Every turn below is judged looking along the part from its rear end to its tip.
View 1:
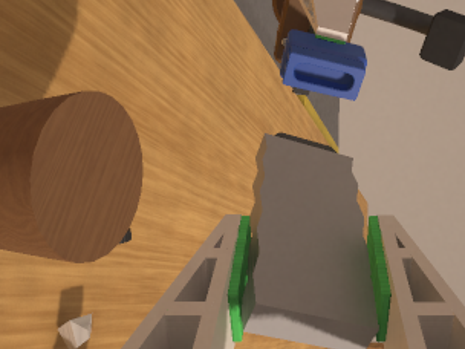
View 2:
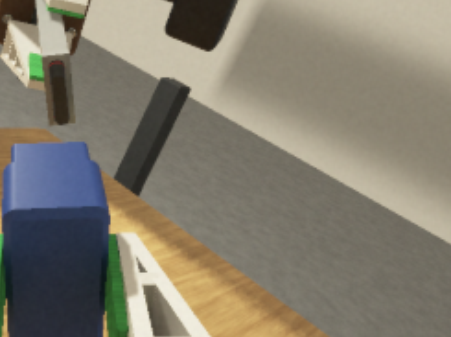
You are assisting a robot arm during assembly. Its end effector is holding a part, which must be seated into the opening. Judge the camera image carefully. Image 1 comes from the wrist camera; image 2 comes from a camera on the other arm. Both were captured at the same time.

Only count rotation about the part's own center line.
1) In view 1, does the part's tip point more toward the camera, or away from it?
away
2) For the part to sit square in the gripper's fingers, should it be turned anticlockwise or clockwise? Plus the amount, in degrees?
19.8° anticlockwise
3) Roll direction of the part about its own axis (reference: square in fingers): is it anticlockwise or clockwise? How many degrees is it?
19.8° clockwise
